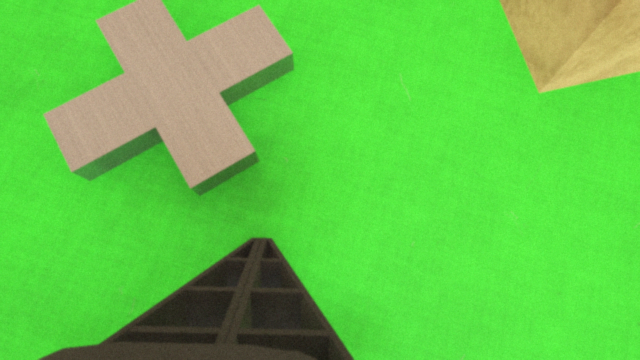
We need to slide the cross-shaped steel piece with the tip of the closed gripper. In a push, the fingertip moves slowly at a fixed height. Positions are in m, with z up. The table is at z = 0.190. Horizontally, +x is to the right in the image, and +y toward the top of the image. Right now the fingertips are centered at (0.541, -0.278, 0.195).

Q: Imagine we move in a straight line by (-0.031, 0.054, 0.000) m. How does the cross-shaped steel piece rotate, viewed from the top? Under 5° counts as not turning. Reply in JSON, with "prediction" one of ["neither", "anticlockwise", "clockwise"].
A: {"prediction": "neither"}

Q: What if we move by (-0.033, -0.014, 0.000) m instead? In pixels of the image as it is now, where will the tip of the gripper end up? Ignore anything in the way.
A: (171, 290)
